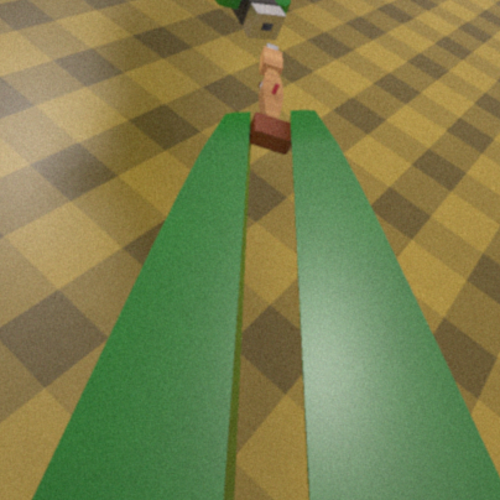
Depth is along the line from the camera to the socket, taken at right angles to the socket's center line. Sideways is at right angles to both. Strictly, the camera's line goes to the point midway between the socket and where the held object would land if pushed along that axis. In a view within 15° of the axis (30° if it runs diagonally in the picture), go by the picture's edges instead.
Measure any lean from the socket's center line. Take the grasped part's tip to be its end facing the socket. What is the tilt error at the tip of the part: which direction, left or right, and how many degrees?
Right, 12°
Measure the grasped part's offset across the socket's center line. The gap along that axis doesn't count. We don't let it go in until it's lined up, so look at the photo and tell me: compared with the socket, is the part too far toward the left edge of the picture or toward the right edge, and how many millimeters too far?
Toward the left edge, 2.7 mm
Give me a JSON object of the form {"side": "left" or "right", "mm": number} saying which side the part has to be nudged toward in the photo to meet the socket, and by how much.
{"side": "right", "mm": 2.7}
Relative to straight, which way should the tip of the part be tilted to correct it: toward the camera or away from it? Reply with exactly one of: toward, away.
toward
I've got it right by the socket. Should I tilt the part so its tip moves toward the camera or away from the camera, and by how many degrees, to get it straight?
Tip toward the camera, 23°
